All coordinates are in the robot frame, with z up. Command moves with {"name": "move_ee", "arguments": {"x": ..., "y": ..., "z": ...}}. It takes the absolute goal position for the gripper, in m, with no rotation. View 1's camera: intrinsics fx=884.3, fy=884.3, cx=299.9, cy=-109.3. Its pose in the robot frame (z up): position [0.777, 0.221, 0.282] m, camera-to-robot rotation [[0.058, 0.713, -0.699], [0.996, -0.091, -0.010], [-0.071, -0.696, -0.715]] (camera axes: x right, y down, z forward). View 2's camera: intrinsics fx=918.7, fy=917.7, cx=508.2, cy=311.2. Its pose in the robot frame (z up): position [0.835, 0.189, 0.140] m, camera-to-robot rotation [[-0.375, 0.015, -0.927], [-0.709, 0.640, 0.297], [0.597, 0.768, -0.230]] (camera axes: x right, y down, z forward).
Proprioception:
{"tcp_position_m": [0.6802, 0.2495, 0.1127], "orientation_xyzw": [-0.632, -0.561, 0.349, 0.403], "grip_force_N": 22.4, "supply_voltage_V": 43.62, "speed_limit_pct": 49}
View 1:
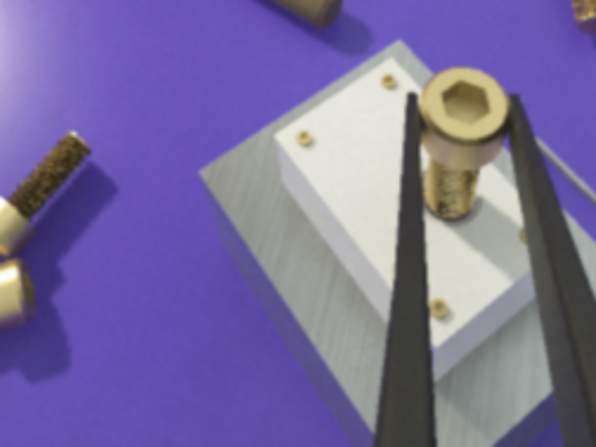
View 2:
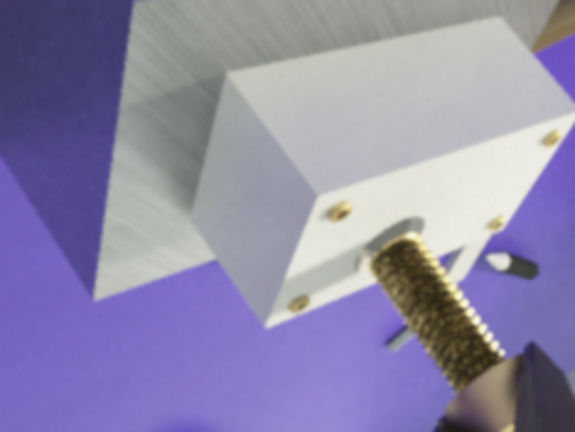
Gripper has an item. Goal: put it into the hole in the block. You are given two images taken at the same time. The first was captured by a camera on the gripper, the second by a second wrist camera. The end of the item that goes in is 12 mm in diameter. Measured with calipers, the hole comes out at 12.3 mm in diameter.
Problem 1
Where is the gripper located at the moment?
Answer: [0.6802, 0.2495, 0.1127]
